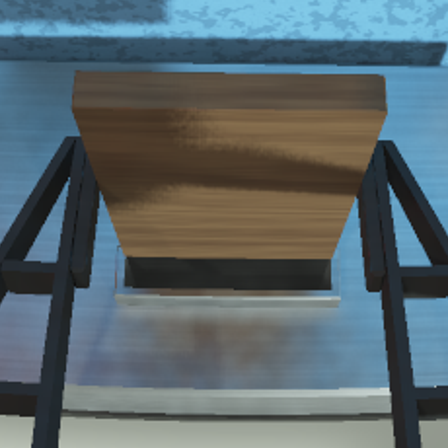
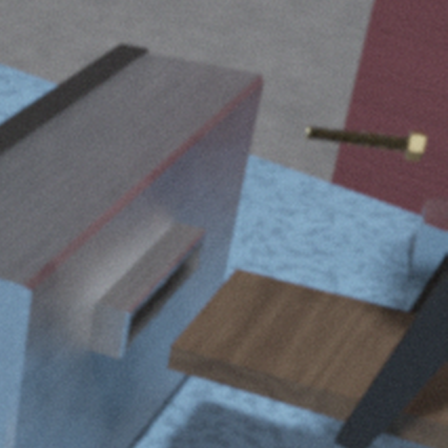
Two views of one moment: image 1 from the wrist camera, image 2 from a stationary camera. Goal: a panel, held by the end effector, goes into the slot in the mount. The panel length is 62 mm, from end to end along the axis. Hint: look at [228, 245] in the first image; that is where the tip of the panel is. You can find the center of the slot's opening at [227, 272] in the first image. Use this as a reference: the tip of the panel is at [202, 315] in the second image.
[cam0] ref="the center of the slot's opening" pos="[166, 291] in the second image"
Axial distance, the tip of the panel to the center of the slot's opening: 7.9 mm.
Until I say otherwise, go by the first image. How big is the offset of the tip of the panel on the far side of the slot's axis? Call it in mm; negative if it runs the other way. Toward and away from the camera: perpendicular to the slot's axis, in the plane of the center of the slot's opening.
3.0
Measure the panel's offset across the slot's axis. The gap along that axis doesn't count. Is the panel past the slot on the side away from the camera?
Yes
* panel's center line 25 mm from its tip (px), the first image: [228, 198]
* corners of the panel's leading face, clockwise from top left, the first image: [125, 229], [331, 232], [331, 259], [124, 256]
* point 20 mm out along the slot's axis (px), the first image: [228, 240]
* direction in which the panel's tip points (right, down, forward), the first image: [-0.03, 0.47, 0.88]
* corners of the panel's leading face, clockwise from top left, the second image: [235, 267], [231, 289], [166, 368], [170, 345]
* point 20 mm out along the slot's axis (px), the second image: [268, 320]
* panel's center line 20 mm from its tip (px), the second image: [307, 344]
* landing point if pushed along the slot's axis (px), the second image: [164, 304]
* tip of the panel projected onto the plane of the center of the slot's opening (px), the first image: [228, 257]
